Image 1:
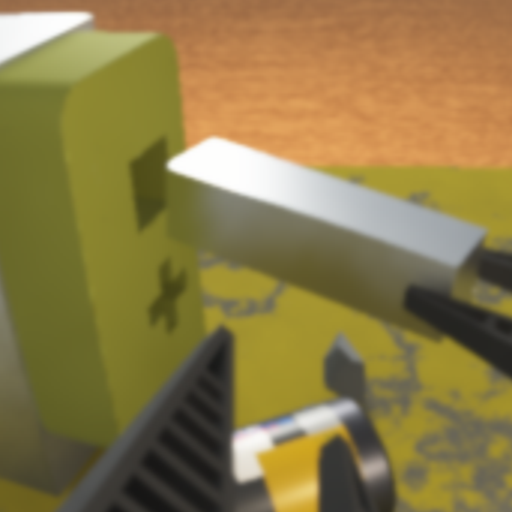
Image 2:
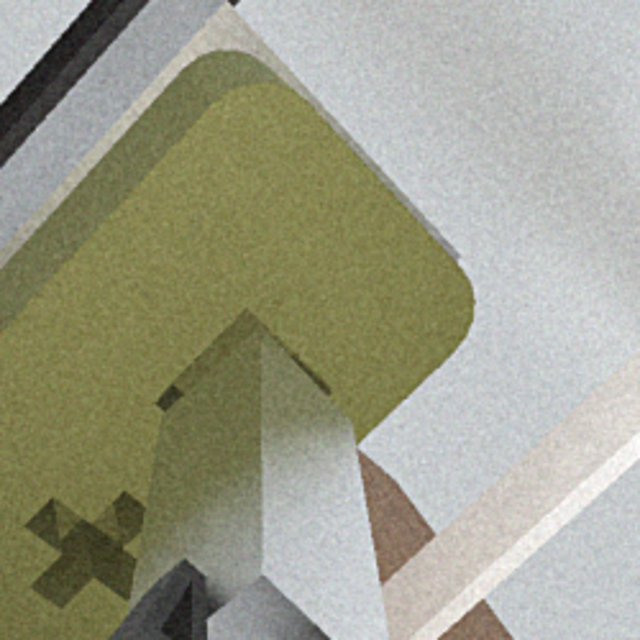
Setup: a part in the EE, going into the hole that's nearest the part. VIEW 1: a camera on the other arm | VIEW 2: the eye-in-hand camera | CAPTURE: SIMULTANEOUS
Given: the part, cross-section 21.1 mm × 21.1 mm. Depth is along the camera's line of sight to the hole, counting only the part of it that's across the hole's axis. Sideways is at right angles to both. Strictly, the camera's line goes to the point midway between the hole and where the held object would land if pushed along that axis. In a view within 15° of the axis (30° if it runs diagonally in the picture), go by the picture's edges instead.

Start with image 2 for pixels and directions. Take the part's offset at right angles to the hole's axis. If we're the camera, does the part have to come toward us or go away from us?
away from us
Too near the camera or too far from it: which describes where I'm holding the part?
Too near the camera.
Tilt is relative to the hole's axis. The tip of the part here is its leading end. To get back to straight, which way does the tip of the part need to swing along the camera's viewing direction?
Toward the camera
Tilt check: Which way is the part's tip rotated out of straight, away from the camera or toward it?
The tip is rotated 7° away from the camera.
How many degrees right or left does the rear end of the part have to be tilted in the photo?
9° right.
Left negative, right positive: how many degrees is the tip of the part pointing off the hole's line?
9°
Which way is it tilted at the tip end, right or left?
right
